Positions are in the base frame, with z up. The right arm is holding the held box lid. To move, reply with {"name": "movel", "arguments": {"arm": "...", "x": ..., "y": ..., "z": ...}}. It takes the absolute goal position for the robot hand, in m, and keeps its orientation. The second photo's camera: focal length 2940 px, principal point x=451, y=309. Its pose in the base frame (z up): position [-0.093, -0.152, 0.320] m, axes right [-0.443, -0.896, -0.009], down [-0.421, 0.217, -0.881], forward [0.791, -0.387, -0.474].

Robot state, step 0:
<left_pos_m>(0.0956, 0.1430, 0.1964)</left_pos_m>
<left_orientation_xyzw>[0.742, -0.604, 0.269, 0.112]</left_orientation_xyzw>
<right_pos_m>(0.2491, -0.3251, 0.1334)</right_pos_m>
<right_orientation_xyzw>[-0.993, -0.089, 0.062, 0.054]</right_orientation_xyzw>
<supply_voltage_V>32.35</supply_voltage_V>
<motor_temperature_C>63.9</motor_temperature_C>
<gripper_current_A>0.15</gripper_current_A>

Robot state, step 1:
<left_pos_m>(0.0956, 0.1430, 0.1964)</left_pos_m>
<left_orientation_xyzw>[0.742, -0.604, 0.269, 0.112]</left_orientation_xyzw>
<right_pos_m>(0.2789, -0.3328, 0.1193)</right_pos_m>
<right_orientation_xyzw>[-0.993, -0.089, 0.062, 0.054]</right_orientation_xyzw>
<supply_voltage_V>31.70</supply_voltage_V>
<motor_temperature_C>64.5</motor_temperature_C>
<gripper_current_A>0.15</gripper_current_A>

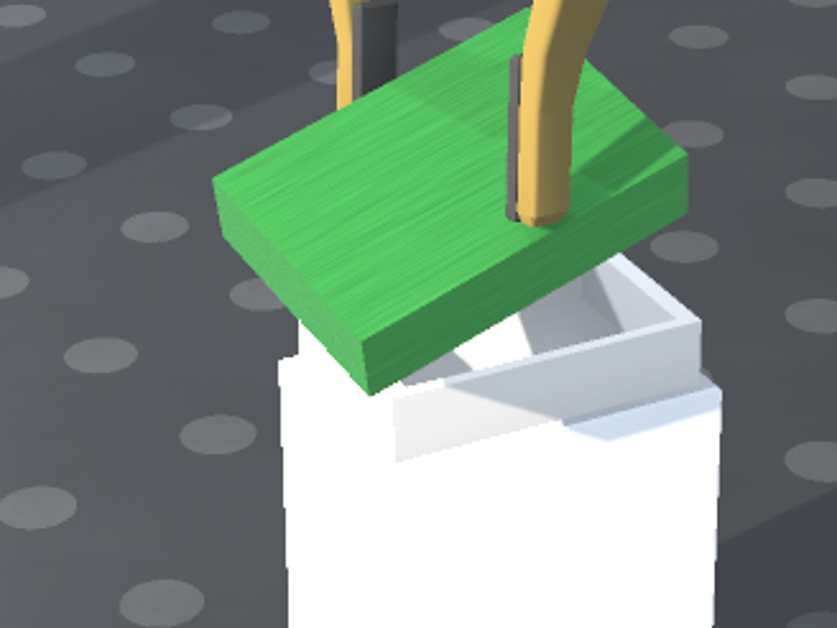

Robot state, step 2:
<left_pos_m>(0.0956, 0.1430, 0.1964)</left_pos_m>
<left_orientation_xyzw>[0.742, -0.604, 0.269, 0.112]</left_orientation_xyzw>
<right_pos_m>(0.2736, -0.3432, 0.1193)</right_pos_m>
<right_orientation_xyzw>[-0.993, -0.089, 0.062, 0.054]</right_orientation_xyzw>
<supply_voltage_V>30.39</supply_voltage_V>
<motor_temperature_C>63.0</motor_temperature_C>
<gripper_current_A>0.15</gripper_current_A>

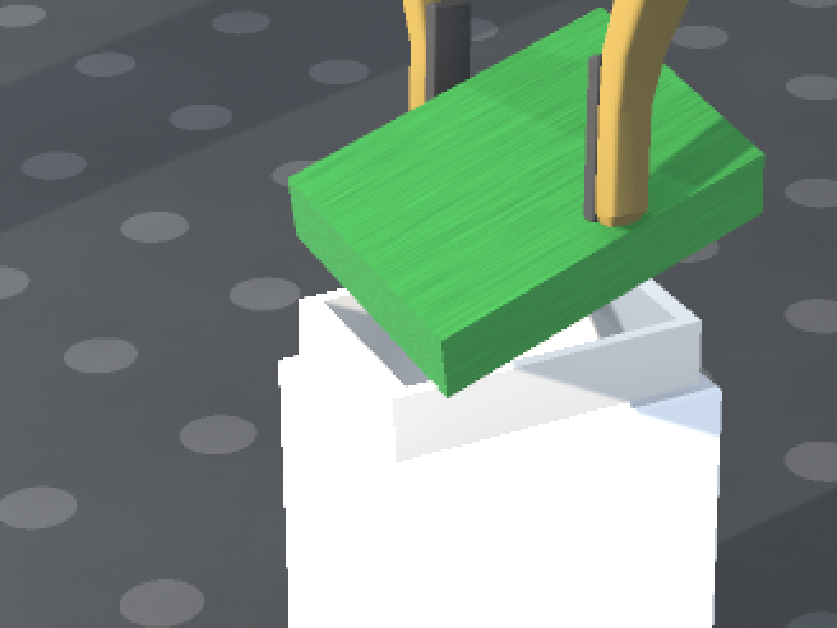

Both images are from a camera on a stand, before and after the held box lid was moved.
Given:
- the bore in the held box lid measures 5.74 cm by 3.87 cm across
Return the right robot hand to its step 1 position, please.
{"name": "movel", "arguments": {"arm": "right", "x": 0.2789, "y": -0.3328, "z": 0.1193}}
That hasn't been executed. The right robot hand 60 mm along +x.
{"name": "movel", "arguments": {"arm": "right", "x": 0.3336, "y": -0.3432, "z": 0.1193}}
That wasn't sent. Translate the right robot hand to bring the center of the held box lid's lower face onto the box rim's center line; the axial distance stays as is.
{"name": "movel", "arguments": {"arm": "right", "x": 0.2855, "y": -0.3438, "z": 0.1193}}
